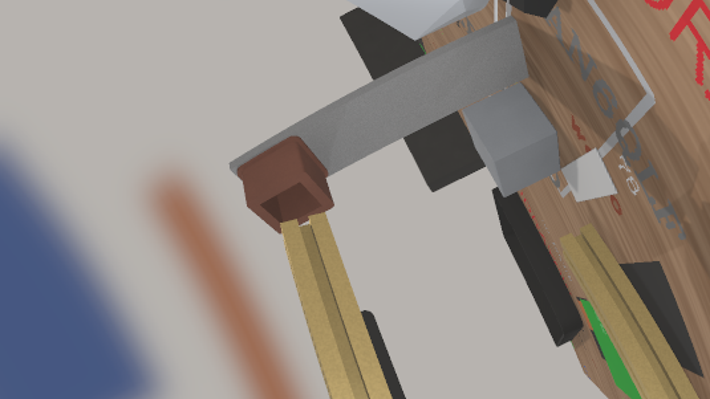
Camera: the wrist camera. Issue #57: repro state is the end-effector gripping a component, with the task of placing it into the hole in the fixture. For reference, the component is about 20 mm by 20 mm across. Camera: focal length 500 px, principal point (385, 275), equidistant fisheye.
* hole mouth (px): (291, 205)
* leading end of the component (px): (304, 231)
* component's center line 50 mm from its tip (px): (335, 328)
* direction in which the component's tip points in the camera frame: [-0.33, -0.82, 0.47]
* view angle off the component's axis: 54°
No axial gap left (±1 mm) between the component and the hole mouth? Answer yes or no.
no
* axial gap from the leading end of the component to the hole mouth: 18 mm
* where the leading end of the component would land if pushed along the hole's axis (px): (296, 201)
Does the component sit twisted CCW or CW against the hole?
It sits twisted 25° CW.
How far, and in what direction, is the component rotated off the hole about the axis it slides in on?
25 degrees clockwise
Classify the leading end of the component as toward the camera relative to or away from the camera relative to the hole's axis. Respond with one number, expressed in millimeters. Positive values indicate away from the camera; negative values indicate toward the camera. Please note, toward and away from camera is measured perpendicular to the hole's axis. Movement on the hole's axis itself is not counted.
-2
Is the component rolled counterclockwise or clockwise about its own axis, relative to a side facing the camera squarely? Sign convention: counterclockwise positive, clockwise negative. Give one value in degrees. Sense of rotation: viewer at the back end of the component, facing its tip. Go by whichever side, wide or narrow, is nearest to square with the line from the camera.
-6
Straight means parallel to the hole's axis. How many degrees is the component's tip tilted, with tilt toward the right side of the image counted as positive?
-2°
